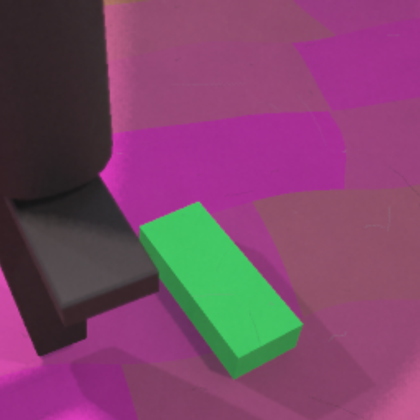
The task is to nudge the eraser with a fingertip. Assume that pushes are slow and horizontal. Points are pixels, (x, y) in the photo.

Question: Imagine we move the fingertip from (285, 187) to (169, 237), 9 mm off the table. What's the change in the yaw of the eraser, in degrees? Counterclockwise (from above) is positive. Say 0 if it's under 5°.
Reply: 35

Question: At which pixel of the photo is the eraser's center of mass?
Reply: (215, 284)
